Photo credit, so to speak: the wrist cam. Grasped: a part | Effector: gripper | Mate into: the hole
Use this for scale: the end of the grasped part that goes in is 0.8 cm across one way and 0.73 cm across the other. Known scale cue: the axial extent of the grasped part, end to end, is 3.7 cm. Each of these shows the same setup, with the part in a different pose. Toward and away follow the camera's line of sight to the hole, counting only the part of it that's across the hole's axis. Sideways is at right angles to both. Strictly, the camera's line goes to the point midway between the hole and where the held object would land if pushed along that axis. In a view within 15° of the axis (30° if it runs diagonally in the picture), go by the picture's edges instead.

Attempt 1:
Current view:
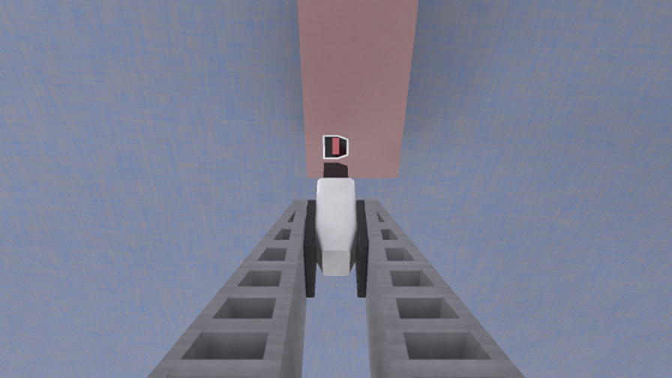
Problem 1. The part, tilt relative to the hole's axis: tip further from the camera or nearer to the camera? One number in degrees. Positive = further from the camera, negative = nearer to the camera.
-0.2

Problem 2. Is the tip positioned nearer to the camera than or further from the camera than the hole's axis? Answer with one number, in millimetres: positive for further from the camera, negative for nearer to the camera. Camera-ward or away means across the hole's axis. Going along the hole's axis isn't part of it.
0

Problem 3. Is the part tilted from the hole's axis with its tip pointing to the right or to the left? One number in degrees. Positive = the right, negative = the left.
-0.1
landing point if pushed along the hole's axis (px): (335, 147)

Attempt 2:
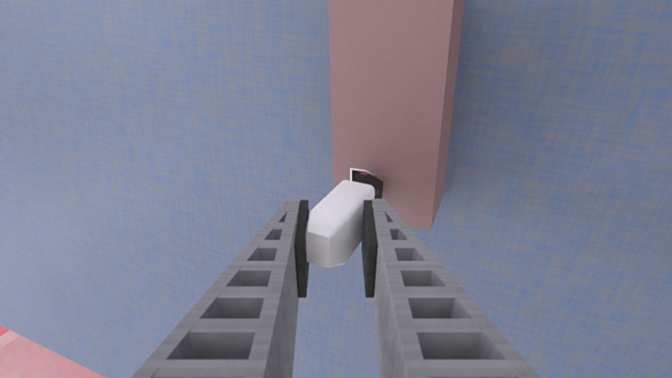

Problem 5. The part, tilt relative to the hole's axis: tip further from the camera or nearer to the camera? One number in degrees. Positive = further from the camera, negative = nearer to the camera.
-1.4

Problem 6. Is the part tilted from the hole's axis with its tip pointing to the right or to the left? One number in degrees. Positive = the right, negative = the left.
2.0
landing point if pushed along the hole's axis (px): (373, 185)

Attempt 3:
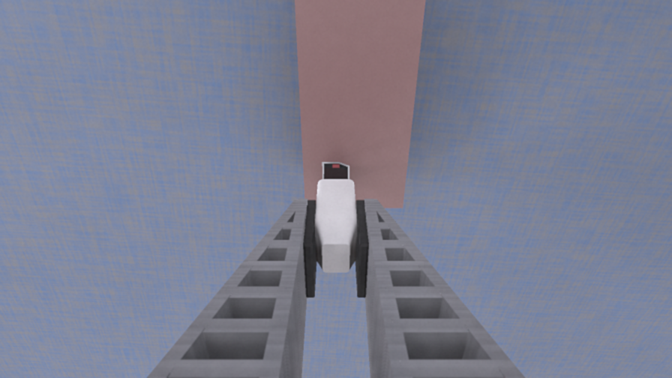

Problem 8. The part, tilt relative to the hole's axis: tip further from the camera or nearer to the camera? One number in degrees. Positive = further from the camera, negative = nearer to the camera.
0.0

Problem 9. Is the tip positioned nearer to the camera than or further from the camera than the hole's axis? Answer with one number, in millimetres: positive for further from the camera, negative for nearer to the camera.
0

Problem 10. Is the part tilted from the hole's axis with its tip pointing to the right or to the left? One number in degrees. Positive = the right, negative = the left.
0.0
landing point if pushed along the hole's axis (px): (336, 174)

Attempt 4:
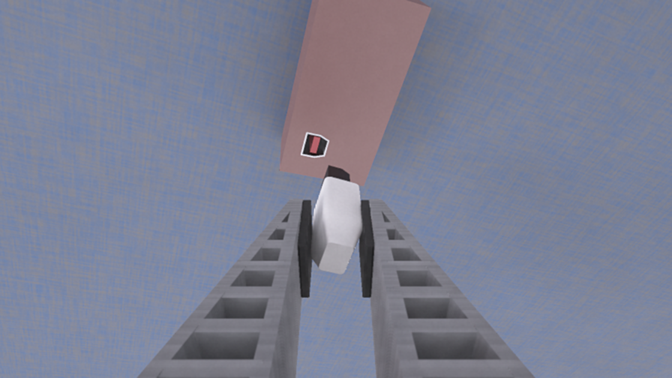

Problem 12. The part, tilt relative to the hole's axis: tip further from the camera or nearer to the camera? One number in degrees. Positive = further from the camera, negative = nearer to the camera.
3.6

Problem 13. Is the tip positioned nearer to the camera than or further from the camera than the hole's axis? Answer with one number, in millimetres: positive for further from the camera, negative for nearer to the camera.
1

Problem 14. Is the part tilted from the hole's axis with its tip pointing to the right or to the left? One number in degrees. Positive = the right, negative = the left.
4.8
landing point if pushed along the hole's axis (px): (330, 146)

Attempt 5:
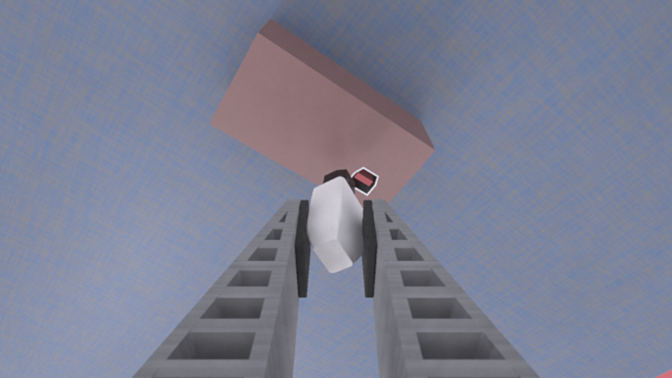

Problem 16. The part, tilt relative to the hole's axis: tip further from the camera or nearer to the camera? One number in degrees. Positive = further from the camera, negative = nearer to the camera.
2.4

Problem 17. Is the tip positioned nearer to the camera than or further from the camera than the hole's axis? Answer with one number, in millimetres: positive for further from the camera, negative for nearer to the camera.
-6

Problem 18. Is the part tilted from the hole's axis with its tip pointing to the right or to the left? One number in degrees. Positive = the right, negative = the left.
3.1
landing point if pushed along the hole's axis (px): (340, 166)

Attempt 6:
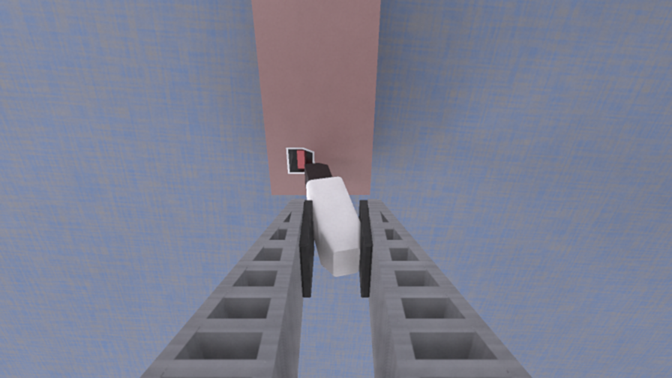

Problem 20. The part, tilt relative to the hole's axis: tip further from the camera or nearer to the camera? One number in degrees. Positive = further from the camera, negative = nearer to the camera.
-4.1

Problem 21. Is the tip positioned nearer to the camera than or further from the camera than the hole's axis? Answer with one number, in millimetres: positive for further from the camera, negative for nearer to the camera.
1

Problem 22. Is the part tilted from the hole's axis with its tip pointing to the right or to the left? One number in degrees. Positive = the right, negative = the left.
-14.1
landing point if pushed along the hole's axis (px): (316, 166)
